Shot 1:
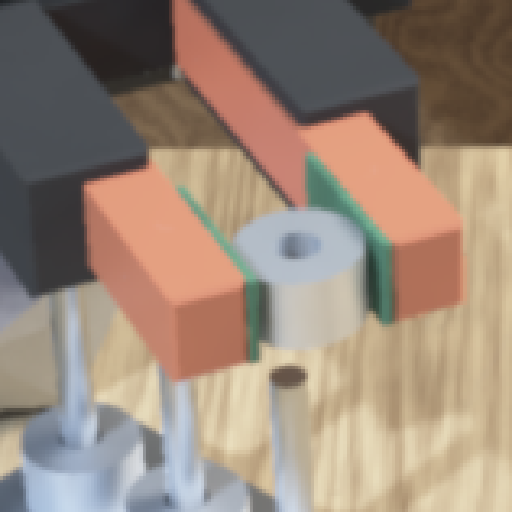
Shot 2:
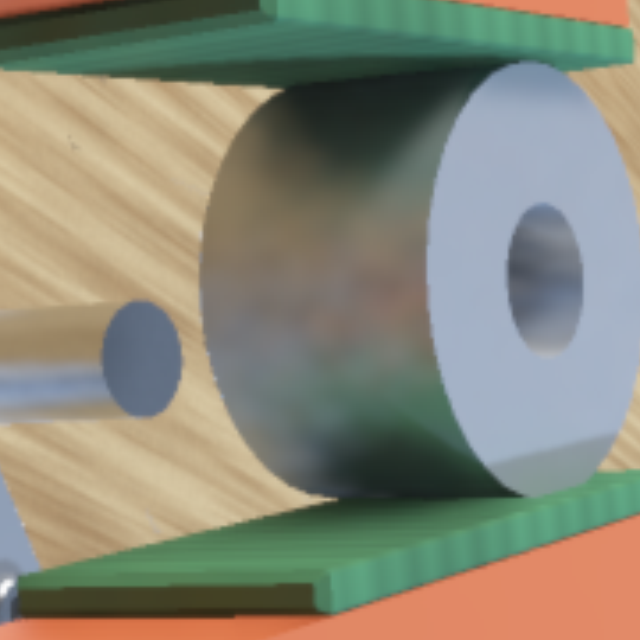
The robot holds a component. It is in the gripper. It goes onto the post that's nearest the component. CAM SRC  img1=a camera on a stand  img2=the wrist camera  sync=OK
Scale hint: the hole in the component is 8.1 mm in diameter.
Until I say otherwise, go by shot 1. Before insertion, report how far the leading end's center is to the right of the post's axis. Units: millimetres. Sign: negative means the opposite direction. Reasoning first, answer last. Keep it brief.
Leading end at x=303, y=311, post at x=288, y=376
Gap along the axis ≈ 12.9 mm
Pushed straight on, it lands at x=306, y=373
Its miss has a component of 18.5 px to the right
Scale that way ≈ 5.79 px/mm
Offset = 18.5 / 5.79 = 3.2 mm
=> 3.2

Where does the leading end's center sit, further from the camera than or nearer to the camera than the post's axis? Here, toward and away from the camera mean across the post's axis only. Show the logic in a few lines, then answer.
Shot 1: leading end at x=303, y=311, post at x=288, y=376
Shot 2: leading end at x=330, y=289, post at x=143, y=359
Let g be the gap along the axis, d the offset away from shot 1's camera, and s the offset to the right in shot 1
s ≈ 3.2 mm
In shot 1 it looks 10.9 mm out along the axis: 0.81 g + 0.58 d = 10.9
In shot 2 it looks 10.0 mm out along the axis: 0.76 g - 0.61 d + 0.21 s = 10.0
Solving: g = 12.9 mm, d = 0.8 mm
=> Further
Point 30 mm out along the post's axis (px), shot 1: x=279, y=231
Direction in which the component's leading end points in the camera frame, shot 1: [0.06, 0.86, 0.51]
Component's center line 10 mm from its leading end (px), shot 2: x=487, y=283
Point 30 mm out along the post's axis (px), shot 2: x=605, y=333
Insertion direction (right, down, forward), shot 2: [-0.91, 0.05, 0.40]
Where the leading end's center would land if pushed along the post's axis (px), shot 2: x=144, y=302

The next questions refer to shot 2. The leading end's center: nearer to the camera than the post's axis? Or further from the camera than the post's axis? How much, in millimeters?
Further, 0.4 mm
